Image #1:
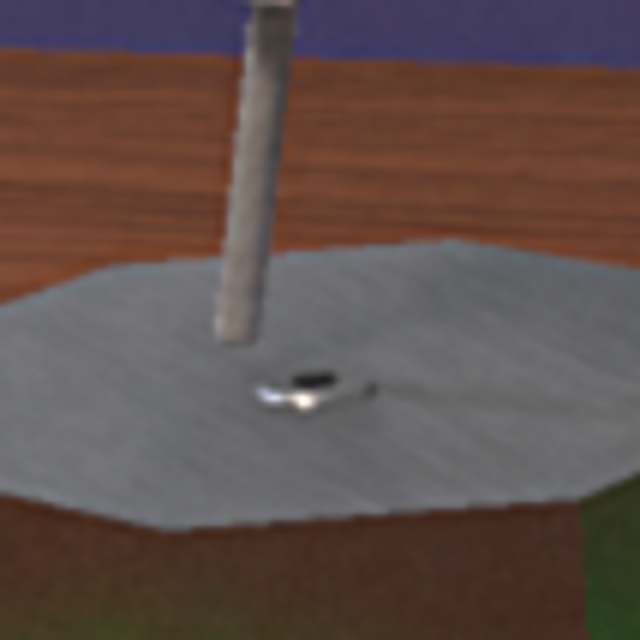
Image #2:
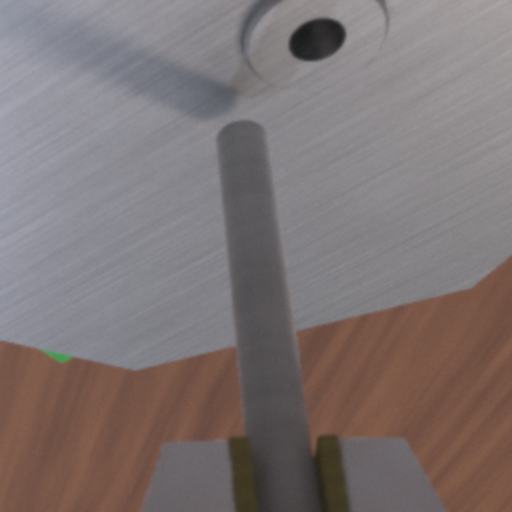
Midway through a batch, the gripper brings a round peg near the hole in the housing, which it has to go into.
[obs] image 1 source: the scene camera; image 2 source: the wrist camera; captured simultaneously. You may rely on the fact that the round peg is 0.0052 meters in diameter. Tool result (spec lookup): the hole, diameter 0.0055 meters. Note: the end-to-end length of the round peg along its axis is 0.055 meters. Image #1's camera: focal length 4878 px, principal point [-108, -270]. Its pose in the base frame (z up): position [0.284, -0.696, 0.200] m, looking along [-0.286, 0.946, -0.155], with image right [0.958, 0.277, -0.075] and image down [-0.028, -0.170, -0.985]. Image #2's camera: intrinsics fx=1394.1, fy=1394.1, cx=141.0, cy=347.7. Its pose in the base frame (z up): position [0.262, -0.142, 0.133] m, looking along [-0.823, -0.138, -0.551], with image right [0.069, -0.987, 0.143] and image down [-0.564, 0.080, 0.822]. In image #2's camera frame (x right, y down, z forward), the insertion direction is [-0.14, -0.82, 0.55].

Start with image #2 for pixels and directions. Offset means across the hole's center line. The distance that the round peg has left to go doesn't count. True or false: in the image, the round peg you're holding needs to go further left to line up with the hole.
False
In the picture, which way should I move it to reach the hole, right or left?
right
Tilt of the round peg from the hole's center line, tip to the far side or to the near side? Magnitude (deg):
10.6 degrees to the far side
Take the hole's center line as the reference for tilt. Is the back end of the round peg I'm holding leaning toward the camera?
Yes.
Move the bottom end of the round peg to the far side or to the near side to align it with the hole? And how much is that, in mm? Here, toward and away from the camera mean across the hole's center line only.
8 mm to the near side
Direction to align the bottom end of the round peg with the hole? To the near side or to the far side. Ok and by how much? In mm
8 mm to the near side
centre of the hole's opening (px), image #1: [315, 380]
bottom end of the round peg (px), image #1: [236, 344]
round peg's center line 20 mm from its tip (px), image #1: [256, 171]
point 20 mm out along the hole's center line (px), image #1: [304, 207]
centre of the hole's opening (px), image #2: [317, 40]
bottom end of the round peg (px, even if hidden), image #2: [241, 136]
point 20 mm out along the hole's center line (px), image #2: [366, 203]
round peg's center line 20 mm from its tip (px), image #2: [258, 278]
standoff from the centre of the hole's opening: 2 mm
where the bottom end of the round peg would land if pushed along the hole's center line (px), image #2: [237, 120]
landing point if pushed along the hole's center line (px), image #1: [238, 363]
